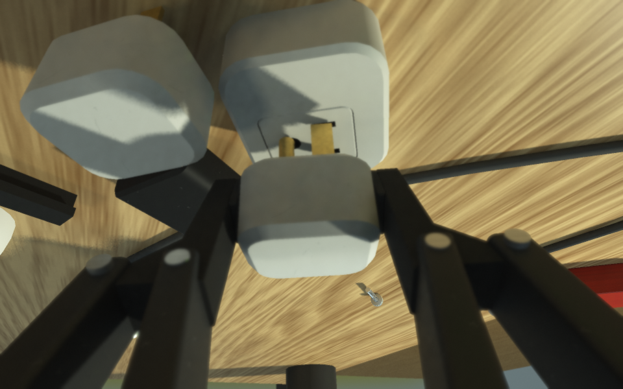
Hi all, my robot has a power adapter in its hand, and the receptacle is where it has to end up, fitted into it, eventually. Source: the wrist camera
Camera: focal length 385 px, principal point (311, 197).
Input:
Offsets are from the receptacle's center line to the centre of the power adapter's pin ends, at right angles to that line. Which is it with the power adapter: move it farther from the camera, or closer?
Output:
Move it farther from the camera, 1.6 mm.
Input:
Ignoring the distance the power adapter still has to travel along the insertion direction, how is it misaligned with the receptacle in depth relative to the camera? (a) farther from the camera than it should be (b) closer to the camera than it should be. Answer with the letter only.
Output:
b
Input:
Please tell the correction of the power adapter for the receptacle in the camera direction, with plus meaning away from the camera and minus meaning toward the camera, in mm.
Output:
+1.6 mm
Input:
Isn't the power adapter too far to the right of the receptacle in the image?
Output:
No
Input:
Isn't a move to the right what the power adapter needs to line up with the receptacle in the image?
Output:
Yes
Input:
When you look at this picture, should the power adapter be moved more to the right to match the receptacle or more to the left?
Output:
right
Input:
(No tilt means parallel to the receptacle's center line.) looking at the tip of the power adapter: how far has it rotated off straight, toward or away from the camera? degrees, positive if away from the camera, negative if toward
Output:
-2°
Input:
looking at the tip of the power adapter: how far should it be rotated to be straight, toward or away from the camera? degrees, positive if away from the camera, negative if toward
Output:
+2°
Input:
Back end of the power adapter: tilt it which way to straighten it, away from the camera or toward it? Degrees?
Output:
Toward the camera, 2°
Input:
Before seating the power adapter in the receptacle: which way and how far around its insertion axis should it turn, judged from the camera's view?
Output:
counterclockwise 7°
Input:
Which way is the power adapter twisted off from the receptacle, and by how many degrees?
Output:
Clockwise, 7°
